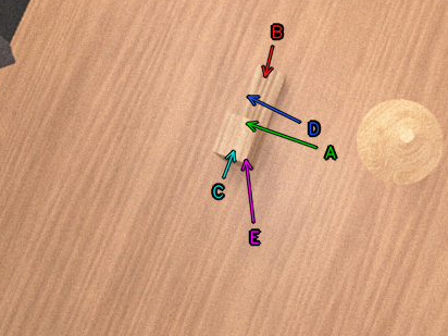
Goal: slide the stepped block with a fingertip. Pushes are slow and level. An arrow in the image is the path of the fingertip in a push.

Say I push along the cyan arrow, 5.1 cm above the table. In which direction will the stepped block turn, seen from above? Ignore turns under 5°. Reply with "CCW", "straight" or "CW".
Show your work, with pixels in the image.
The push goes from (223, 177) to (233, 151).
In the image, it goes mostly up.
The center of mass is at (247, 129). Projected to the push's height, it's at (243, 123).
The push's line passes through the center of mass.
Pushing up, through the center of mass, slides it with almost no turn.
Answer: straight
